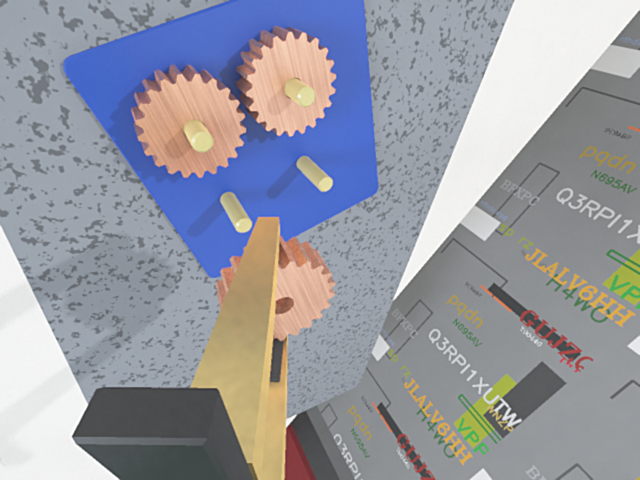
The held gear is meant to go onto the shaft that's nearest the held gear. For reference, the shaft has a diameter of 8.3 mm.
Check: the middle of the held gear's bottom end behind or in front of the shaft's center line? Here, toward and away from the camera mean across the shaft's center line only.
In front

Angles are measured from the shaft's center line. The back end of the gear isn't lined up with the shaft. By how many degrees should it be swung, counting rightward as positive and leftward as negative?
+5.1°

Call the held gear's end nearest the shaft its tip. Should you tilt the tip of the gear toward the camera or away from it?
toward

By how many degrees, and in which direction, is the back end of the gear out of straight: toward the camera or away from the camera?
2.2°, toward the camera
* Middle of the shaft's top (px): [244, 226]
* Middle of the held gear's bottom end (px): [271, 279]
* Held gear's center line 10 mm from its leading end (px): [279, 297]
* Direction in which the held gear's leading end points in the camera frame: [-0.39, -0.60, 0.70]
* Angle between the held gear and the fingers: 23.4°
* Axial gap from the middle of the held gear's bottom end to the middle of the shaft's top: 40 mm
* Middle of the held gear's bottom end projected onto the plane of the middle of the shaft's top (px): [239, 224]
